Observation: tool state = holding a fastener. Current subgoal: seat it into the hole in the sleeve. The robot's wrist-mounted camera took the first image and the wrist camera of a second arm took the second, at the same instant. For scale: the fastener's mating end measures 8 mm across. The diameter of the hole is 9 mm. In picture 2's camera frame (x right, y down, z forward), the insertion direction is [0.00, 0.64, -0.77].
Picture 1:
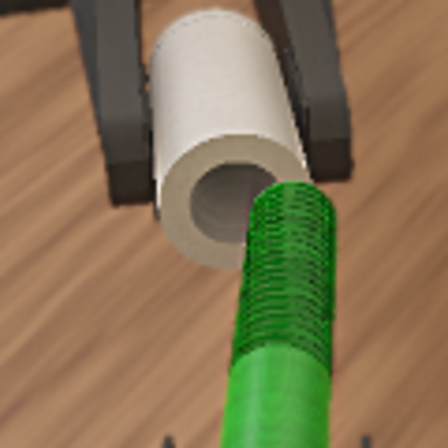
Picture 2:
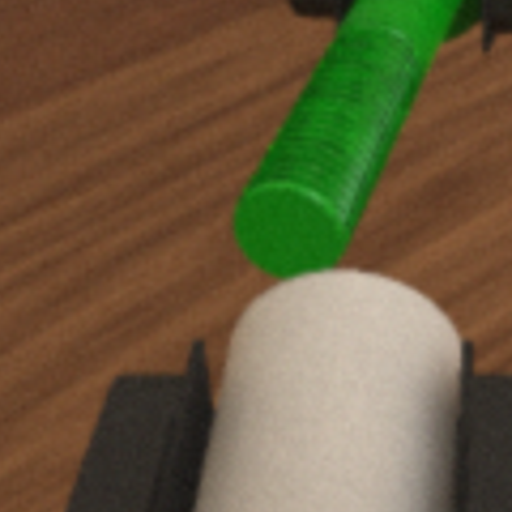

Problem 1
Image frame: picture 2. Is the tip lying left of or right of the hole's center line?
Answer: left
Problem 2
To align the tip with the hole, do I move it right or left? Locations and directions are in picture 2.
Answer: right
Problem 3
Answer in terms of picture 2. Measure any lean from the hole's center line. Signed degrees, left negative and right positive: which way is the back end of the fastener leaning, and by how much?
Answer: +10°
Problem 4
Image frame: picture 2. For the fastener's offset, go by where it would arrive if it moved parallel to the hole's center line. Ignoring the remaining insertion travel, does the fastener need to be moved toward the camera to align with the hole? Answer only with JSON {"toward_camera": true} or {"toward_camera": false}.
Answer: {"toward_camera": false}
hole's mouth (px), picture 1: [235, 203]
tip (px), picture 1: [293, 217]
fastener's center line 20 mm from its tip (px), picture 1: [282, 354]
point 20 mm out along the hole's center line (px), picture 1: [256, 319]
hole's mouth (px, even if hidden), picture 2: [347, 367]
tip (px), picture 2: [287, 234]
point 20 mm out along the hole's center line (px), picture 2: [370, 190]
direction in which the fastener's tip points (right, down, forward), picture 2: [-0.16, 0.61, -0.78]
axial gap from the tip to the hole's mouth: 10 mm
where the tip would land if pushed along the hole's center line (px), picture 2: [269, 325]
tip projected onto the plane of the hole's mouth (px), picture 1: [281, 167]
